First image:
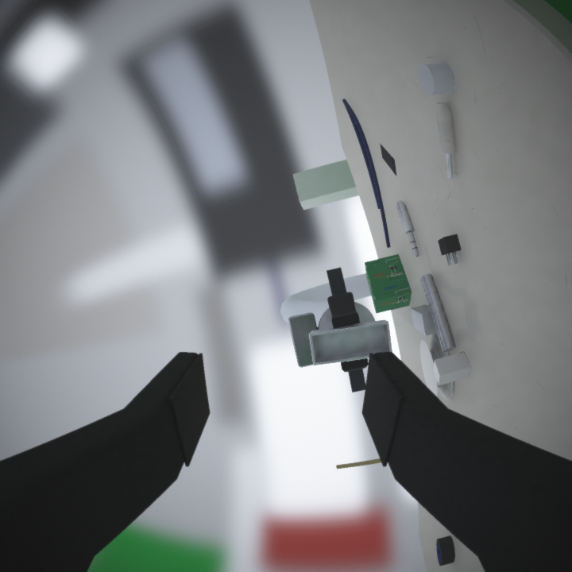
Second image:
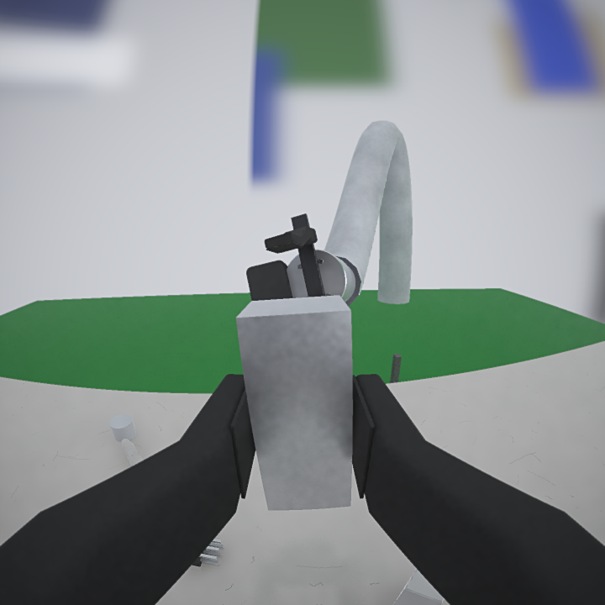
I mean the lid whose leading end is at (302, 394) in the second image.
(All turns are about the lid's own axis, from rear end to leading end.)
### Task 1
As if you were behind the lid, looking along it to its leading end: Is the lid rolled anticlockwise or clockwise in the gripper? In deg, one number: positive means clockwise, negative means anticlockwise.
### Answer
-4
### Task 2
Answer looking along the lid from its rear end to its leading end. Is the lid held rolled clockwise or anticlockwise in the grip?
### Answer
anticlockwise
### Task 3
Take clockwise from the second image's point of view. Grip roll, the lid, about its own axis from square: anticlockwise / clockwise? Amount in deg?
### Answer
anticlockwise, 4°
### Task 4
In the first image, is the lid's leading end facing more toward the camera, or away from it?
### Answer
toward
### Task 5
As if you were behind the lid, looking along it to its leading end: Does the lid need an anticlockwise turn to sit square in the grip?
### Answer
no
